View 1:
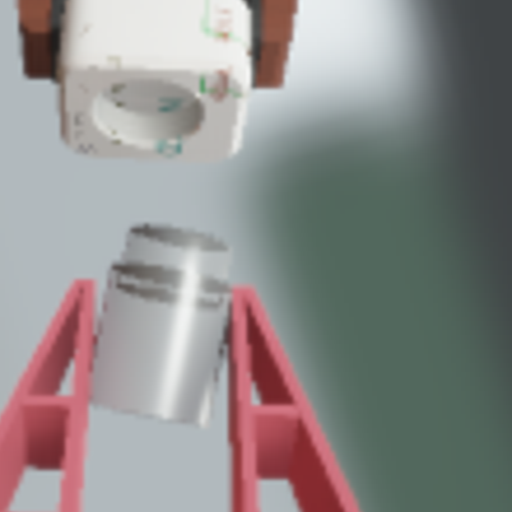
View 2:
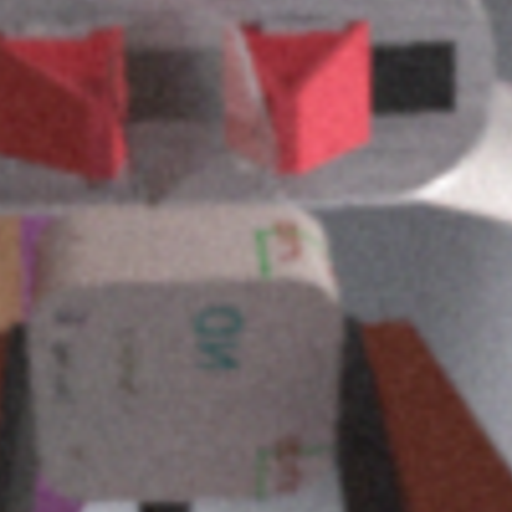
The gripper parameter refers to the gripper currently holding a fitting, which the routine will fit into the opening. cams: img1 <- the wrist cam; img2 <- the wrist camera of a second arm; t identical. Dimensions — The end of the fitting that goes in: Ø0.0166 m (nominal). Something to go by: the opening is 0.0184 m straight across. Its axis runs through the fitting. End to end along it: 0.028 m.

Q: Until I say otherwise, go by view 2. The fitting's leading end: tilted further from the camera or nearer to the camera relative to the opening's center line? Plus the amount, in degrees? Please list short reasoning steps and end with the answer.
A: Leading end at (217, 210)
20 mm back along its center line: (187, 100)
If it were straight, that would be at (208, 138)
The difference has a component of 43.3 px nearer to the camera
At about 6.44 px/mm, that's 43.3 / 6.44 = 6.7 mm
Its back end leans asin(6.7 / 20) = 20° that way, so its leading end points further from the camera
=> Further, 20°
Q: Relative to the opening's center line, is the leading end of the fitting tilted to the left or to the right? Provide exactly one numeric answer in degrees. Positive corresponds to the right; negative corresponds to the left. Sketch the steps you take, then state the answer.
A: Leading end at (217, 210)
20 mm back along its center line: (187, 100)
If it were straight, that would be at (208, 138)
The difference has a component of 18.5 px to the left
At about 7.22 px/mm, that's 18.5 / 7.22 = 2.6 mm
Its back end leans asin(2.6 / 20) = 7° that way, so its leading end points to the right
=> 7
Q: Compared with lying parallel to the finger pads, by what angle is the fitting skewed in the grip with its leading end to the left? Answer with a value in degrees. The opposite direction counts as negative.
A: -9
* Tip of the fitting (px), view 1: (180, 238)
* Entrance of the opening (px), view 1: (148, 113)
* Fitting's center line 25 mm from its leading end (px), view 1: (149, 394)
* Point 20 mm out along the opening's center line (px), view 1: (143, 215)
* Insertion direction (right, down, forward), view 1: [0.02, -0.87, 0.50]
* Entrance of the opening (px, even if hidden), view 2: (175, 317)
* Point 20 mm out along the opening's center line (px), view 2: (170, 226)
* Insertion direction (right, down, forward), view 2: [0.02, 0.41, -0.91]
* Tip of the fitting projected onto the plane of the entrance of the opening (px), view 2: (229, 315)
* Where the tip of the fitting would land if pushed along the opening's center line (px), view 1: (184, 115)
